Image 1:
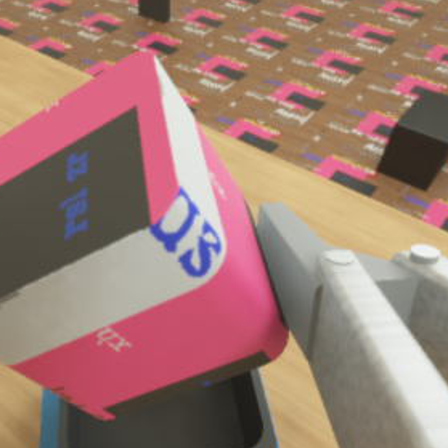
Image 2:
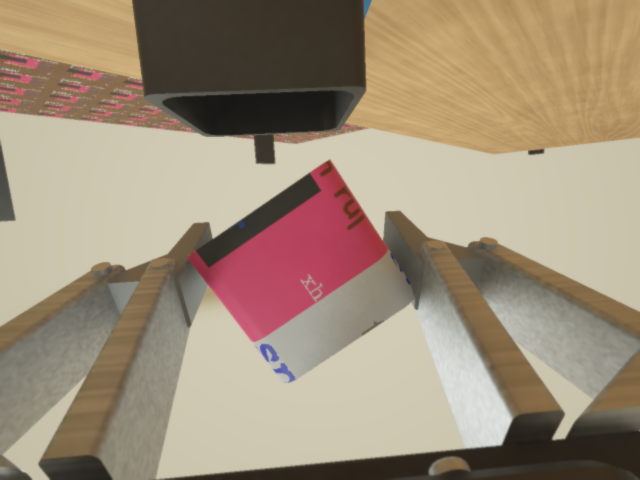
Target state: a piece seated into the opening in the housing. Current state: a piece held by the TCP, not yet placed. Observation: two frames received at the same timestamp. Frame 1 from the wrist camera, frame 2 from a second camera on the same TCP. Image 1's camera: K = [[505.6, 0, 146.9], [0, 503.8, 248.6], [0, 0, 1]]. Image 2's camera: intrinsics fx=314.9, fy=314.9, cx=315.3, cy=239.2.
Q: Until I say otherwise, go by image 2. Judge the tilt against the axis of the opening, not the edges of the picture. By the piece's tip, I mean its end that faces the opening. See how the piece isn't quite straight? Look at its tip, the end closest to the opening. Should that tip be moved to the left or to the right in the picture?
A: Right

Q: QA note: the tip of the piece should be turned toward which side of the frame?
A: Right

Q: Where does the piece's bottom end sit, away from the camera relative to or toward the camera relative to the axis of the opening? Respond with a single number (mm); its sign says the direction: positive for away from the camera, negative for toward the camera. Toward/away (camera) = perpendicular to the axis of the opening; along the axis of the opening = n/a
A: 2.4

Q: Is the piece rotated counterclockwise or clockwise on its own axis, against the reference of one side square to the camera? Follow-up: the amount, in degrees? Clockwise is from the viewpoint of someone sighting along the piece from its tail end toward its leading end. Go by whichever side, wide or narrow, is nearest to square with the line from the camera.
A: counterclockwise, 6 degrees

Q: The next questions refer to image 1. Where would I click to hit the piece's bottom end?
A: [171, 299]

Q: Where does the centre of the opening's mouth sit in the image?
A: [158, 367]

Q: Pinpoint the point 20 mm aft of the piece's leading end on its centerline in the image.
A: [127, 255]

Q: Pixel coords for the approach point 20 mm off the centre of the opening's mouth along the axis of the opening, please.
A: [159, 327]

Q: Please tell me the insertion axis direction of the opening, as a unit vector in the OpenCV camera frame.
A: [0.01, 0.68, 0.73]

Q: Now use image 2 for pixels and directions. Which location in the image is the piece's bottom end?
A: [265, 206]

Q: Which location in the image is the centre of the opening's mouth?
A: [266, 118]

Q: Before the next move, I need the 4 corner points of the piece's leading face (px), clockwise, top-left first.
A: [179, 261], [332, 156], [319, 170], [222, 237]

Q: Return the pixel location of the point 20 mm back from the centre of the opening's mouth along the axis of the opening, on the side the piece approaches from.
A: [271, 179]

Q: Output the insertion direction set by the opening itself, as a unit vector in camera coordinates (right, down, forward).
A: [-0.06, -0.99, -0.14]

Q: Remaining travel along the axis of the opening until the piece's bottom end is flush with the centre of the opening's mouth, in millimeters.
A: 28.7 mm

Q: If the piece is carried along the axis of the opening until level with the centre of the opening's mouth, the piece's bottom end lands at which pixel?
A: [258, 120]

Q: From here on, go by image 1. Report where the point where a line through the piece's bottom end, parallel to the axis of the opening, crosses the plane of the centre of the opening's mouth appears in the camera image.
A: [168, 359]

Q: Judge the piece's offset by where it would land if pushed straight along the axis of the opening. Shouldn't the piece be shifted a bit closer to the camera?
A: Yes
